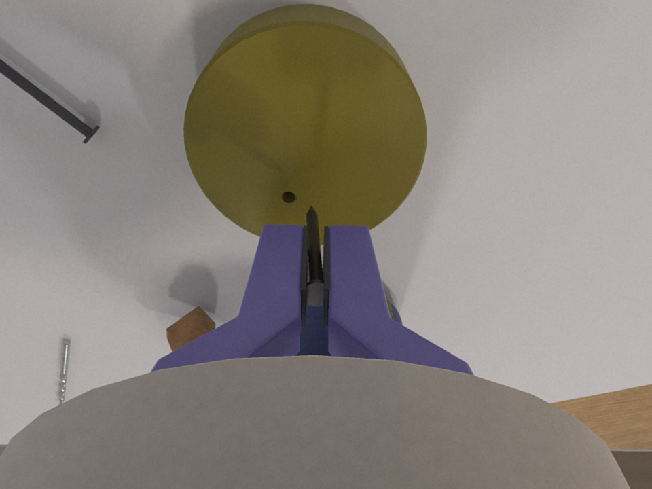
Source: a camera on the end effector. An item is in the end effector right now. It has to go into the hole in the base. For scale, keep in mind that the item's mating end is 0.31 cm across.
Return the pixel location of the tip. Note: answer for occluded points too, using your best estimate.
x=311, y=206

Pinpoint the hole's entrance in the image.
x=288, y=198

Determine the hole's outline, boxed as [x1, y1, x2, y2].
[281, 192, 295, 203]

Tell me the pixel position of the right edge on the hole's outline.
x=295, y=198

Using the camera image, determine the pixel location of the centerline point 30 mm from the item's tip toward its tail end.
x=316, y=277

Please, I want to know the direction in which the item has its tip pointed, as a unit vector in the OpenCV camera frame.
[-0.06, -0.59, 0.81]

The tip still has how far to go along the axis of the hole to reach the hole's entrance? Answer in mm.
8.7 mm

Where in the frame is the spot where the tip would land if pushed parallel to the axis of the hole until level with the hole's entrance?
x=311, y=190

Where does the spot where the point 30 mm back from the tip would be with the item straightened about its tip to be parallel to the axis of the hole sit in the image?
x=308, y=279

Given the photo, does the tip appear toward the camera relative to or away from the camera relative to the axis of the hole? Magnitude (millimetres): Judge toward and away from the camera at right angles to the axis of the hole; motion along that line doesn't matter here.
toward, 3.4 mm

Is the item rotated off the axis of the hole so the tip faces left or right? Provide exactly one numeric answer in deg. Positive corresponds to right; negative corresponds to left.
-3

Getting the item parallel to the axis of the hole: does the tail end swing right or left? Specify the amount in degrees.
left, 3°

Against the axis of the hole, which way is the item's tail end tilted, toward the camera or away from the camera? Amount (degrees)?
toward, 1°

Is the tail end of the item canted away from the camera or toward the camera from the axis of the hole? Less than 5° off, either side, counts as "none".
none
